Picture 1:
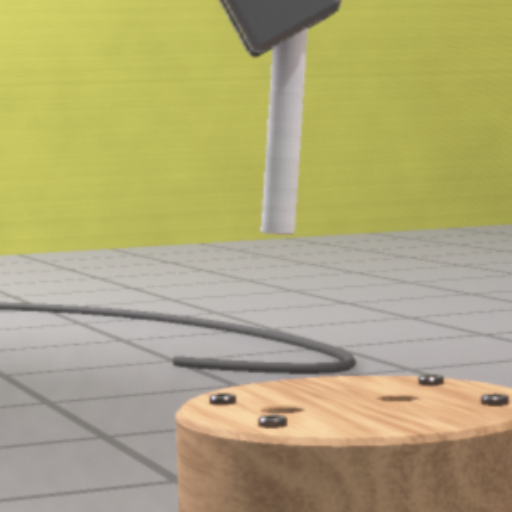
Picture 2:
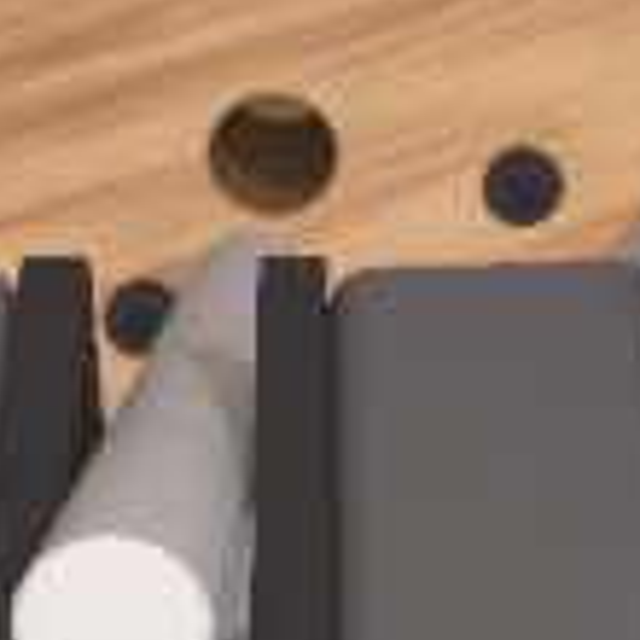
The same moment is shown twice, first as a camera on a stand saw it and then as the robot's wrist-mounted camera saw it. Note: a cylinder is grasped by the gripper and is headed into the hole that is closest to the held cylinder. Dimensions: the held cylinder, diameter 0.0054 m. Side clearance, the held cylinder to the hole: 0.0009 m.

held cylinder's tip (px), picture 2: (251, 283)
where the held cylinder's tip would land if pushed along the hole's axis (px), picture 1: (282, 408)
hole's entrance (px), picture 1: (282, 409)
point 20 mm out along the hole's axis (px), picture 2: (265, 238)
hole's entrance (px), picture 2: (273, 154)
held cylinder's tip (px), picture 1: (277, 233)
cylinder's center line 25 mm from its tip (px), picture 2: (209, 389)
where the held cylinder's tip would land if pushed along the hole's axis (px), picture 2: (265, 154)
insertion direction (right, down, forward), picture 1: [0.03, 1.00, 0.08]
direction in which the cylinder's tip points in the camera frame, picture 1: [-0.06, 1.00, 0.04]
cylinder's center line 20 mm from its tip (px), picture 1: (285, 111)
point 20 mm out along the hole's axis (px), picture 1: (279, 288)
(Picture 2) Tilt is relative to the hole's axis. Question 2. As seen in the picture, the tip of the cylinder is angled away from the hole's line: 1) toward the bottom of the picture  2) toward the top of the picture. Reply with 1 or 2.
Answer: 1
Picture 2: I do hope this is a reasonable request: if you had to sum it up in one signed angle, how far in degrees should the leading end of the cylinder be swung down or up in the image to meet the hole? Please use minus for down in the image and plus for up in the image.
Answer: +5.4°
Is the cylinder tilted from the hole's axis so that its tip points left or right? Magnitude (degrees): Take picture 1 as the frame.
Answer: 5.4 degrees left
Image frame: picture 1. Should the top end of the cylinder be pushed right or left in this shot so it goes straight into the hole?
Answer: Left.
